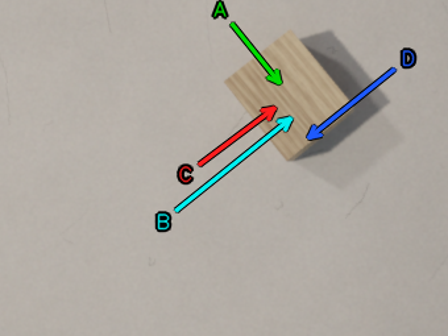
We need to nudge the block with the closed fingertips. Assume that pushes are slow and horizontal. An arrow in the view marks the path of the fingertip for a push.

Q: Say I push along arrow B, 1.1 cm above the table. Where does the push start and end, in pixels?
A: From (176, 210) to (290, 118)

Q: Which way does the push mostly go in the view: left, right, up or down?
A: right

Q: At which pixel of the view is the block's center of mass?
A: (291, 97)

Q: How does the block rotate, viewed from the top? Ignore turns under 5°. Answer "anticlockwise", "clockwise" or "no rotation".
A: anticlockwise
